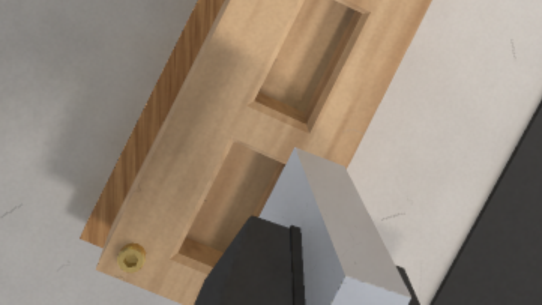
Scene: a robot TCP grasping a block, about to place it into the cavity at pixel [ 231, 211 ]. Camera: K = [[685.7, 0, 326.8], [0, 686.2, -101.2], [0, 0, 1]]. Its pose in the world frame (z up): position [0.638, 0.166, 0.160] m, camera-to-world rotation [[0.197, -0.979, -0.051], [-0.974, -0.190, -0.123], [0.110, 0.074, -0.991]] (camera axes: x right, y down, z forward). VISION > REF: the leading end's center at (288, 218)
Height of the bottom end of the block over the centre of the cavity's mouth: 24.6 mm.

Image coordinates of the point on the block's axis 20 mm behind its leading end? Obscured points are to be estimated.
(313, 299)

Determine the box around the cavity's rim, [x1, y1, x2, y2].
[177, 144, 286, 278]

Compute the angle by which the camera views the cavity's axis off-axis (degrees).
28.5 deg

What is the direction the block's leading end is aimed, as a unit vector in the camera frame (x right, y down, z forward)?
[-0.24, -0.14, 0.96]

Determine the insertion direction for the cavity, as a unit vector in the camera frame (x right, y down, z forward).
[-0.11, -0.07, 0.99]

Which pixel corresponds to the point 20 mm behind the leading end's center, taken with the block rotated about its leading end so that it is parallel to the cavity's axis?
(295, 293)

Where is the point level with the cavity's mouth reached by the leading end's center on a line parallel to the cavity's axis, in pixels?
(281, 154)

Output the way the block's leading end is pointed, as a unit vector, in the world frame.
[0.04, 0.14, -0.99]

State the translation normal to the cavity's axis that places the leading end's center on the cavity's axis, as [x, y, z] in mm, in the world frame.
[-13.4, 7.9, 0.0]

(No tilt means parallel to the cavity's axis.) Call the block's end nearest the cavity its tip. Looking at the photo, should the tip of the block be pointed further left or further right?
It should be pointed further right.

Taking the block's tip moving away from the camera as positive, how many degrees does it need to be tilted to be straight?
3.7°

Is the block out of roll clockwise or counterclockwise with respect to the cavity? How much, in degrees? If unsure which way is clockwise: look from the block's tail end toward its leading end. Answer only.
clockwise, 0.4 deg

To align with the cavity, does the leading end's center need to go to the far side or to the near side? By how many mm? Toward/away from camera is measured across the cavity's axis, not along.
far side, 11.5 mm

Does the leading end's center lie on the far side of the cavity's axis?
no

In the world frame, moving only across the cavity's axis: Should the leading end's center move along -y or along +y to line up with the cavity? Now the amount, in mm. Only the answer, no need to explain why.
+y, 7.9 mm
